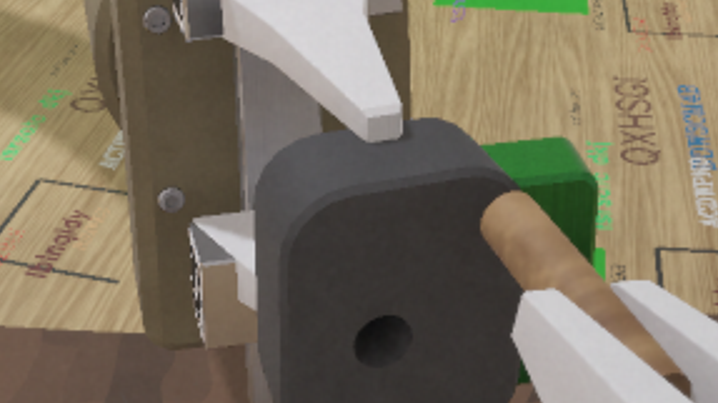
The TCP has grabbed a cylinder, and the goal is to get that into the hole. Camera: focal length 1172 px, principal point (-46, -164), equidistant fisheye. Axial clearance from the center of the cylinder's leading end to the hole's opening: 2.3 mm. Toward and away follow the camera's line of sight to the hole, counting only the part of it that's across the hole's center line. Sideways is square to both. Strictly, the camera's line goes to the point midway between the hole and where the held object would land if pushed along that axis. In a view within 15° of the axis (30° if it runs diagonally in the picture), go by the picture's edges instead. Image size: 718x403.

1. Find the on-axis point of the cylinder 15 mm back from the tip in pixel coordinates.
(567, 290)

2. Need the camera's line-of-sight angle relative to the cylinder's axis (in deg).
39.7 degrees

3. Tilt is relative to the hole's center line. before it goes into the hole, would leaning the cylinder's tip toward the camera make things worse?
yes

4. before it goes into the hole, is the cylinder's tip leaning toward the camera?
yes

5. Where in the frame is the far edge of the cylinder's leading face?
(520, 237)

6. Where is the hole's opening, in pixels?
(383, 341)

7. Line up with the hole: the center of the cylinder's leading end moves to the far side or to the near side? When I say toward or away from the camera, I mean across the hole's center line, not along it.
far side

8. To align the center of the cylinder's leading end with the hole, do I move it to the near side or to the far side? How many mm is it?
far side, 5.2 mm

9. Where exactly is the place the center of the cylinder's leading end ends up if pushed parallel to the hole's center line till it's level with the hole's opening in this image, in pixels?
(501, 210)

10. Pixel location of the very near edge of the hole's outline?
(368, 322)

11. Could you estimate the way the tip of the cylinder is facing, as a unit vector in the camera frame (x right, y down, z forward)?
[0.01, -0.19, 0.98]

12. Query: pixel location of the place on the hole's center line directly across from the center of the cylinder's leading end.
(388, 352)

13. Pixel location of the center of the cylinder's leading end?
(508, 218)
